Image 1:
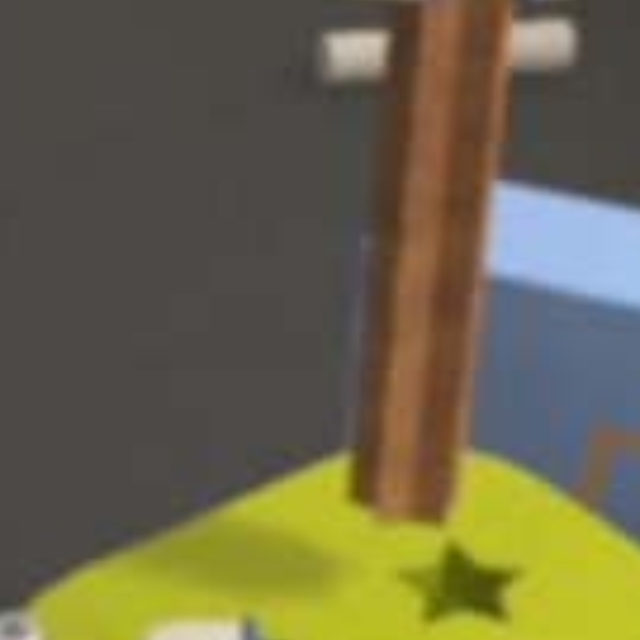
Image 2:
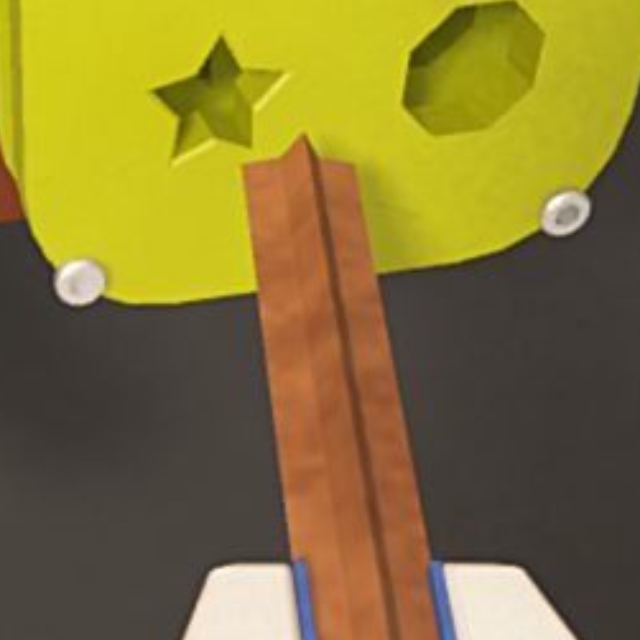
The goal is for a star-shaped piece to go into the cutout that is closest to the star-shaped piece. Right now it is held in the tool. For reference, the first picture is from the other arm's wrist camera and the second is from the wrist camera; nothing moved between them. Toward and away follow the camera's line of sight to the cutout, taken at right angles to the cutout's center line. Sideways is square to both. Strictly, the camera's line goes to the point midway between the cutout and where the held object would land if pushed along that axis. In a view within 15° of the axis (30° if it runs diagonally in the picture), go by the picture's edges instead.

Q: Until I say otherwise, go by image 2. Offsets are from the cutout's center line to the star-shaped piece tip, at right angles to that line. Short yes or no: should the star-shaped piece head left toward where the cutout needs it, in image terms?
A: Yes
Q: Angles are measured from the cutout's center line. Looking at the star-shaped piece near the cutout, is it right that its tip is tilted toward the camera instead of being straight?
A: Yes
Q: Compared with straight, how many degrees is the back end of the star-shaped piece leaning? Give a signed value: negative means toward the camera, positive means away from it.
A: +4°
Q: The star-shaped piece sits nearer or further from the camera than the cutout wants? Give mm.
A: Further, 5.6 mm.
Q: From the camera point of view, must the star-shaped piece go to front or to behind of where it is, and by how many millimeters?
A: To front, 5.6 mm
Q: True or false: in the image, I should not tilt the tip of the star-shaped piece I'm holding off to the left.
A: False
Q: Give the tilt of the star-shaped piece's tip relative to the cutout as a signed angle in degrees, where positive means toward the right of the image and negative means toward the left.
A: +16°
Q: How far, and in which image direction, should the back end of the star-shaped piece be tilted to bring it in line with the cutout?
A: 16° to the right
